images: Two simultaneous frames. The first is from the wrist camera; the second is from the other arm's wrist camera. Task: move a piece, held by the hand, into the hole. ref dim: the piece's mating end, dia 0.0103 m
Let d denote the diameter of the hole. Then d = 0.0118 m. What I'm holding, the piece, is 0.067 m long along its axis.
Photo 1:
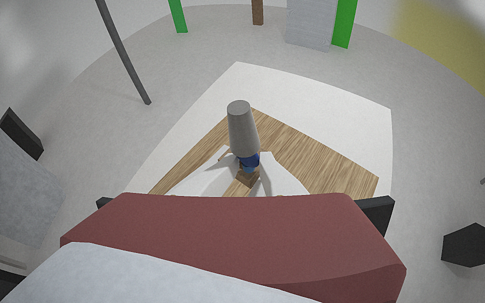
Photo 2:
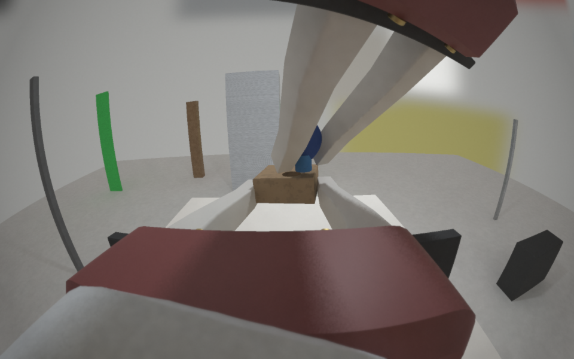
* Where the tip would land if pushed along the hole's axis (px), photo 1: (249, 169)
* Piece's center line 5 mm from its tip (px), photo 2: (303, 162)
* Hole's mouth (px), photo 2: (291, 173)

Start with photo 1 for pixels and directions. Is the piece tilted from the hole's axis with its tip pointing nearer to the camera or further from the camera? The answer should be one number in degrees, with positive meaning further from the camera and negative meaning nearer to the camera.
0
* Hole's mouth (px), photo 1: (242, 164)
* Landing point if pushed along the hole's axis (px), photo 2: (303, 174)

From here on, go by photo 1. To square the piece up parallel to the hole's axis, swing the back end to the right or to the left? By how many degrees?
0°

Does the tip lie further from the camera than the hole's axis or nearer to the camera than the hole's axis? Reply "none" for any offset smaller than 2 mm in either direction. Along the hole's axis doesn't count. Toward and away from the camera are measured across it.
Nearer

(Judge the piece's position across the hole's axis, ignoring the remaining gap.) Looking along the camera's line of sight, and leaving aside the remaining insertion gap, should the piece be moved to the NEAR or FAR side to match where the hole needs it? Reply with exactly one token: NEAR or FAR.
FAR
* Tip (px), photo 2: (303, 170)
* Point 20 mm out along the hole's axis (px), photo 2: (289, 142)
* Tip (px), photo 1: (249, 168)
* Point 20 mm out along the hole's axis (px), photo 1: (239, 151)
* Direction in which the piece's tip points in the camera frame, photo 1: [0.12, 0.59, 0.80]

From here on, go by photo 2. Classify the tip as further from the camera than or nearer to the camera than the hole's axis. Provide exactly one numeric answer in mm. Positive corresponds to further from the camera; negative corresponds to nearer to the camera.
-2.0

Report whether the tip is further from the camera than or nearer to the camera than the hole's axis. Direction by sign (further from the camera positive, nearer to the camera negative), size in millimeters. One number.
-2.0
